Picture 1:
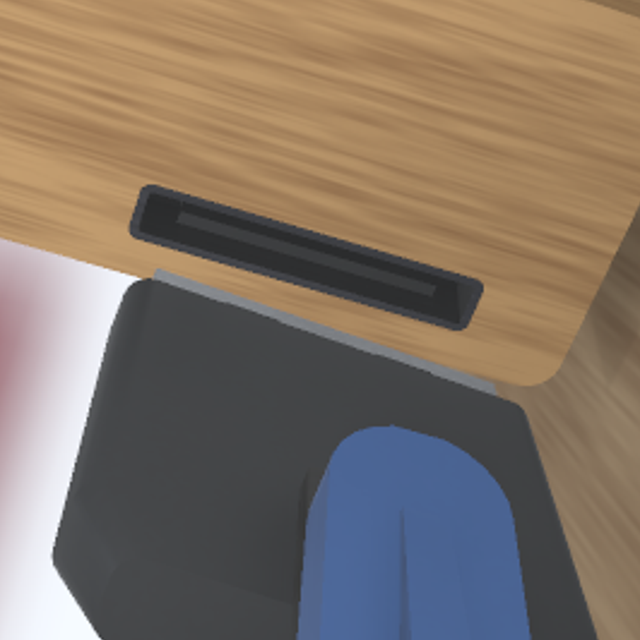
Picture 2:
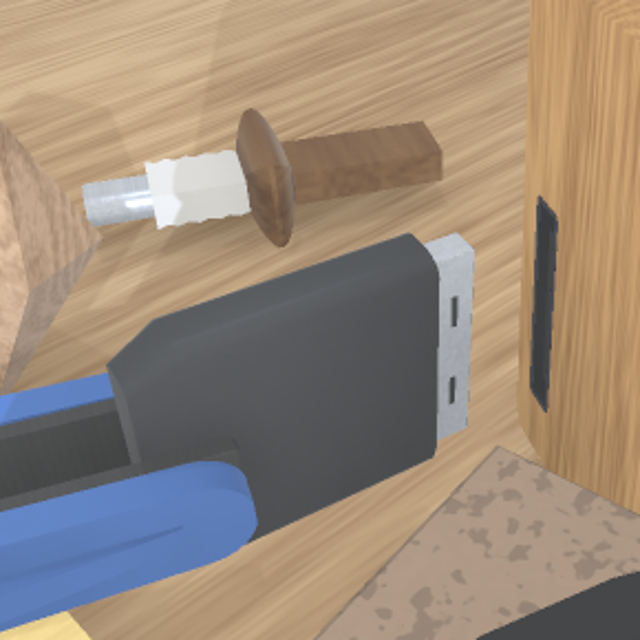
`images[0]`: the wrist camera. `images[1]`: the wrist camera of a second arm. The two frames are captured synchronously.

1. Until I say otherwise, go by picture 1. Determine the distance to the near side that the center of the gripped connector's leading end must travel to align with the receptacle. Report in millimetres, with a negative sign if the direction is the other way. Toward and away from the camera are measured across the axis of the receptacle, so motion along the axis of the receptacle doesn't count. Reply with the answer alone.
1.8
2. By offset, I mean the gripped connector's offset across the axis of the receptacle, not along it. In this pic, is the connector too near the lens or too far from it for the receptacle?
Too far
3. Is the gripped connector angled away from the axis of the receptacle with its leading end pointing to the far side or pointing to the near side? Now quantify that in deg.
Far side, 11.1 degrees
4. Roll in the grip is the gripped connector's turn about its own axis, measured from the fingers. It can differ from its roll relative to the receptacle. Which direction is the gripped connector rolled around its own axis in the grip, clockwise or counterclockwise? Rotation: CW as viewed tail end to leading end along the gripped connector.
Clockwise
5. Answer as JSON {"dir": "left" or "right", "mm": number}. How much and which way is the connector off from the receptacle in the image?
{"dir": "right", "mm": 1.6}
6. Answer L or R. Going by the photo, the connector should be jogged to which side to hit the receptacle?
L
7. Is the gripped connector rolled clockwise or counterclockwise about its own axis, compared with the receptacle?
Clockwise
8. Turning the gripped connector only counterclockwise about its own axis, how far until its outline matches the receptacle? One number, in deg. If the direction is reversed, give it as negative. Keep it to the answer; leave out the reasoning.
2.9
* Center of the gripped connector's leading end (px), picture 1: [319, 346]
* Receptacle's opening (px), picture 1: [307, 259]
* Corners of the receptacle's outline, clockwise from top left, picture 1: [149, 191], [475, 286], [459, 324], [136, 230]
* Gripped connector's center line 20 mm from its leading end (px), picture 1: [325, 457]
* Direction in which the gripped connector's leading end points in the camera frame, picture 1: [-0.05, -0.24, 0.97]
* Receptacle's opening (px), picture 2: [542, 310]
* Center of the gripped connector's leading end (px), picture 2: [463, 335]
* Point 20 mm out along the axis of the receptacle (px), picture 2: [407, 344]
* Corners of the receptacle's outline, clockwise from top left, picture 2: [540, 201], [555, 219], [545, 407], [532, 388]
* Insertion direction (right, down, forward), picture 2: [0.91, -0.23, 0.34]
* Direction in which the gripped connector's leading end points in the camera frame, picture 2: [0.81, -0.33, 0.48]
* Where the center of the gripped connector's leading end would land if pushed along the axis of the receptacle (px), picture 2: [538, 316]
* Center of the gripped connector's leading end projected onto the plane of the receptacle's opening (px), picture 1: [323, 275]
